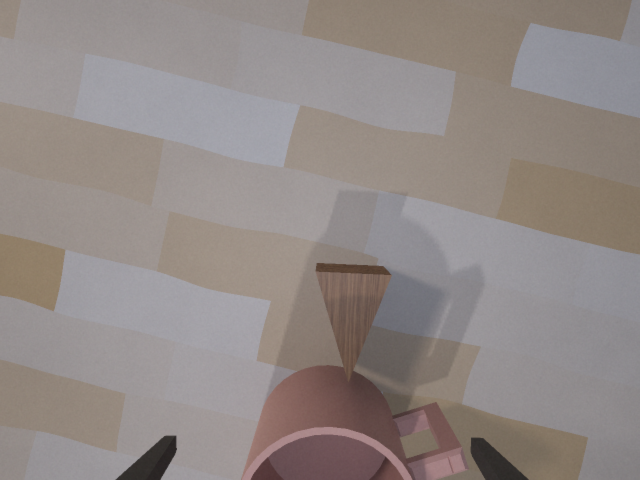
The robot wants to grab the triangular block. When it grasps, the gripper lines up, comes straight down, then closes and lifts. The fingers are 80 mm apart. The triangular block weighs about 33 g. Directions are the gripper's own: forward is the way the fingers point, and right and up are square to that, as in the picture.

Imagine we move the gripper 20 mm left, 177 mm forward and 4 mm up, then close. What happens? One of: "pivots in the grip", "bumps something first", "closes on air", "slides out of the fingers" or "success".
bumps something first
